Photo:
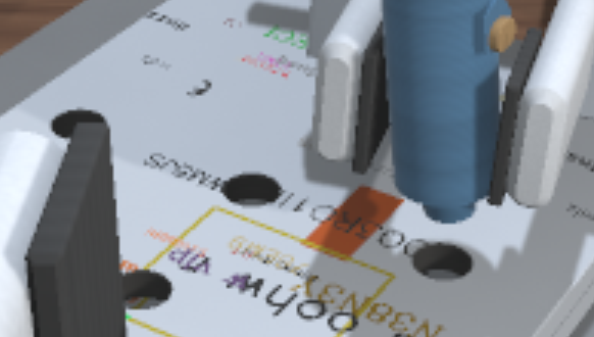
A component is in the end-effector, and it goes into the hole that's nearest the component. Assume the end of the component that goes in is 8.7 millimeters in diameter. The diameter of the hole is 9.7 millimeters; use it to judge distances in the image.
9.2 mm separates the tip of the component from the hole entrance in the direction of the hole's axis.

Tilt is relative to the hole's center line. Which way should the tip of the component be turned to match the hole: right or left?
Left
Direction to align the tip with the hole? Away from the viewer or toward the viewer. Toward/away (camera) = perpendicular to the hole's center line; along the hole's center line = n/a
Toward
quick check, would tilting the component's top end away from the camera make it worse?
yes
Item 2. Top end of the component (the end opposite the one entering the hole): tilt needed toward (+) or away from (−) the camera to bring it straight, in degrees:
3°
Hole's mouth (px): [442, 261]
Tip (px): [449, 209]
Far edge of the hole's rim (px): [443, 243]
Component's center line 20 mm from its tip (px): [444, 103]
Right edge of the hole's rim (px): [471, 264]
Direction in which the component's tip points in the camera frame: [0.06, 0.86, 0.51]
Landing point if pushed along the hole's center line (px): [446, 254]
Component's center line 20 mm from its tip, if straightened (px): [458, 107]
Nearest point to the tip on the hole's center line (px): [446, 216]
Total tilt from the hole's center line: 7°
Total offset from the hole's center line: 2.1 mm
